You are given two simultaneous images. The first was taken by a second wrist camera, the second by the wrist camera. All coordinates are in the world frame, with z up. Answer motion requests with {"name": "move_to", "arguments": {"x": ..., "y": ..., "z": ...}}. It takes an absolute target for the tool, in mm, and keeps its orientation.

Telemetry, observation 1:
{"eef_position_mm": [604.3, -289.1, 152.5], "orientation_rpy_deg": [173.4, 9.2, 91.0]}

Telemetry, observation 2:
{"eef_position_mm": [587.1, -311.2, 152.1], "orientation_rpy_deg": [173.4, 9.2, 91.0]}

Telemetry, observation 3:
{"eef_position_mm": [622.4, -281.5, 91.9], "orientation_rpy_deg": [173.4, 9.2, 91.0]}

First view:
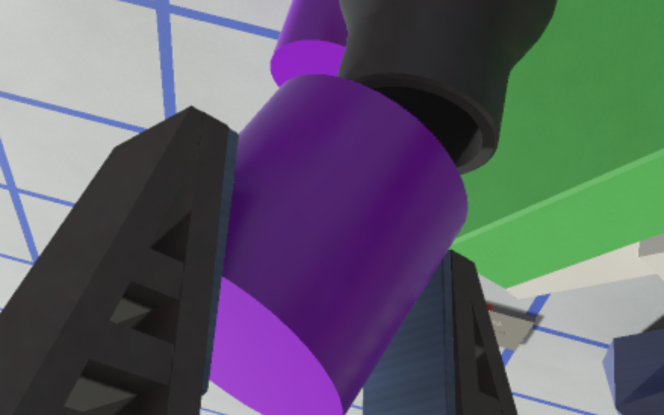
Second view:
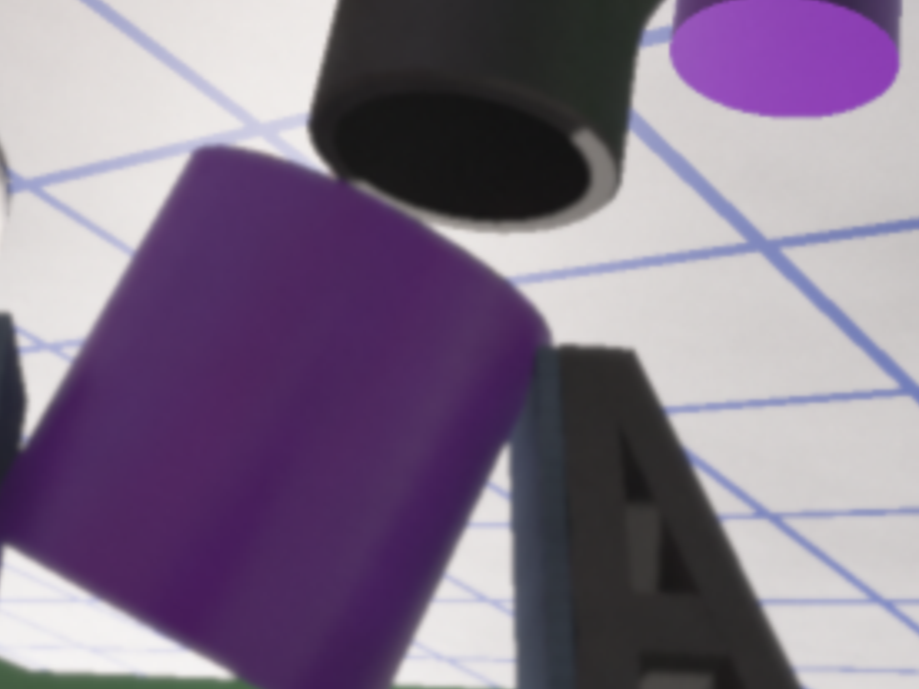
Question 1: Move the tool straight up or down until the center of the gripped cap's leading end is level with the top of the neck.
{"name": "move_to", "arguments": {"x": 622.4, "y": -281.5, "z": 85.5}}
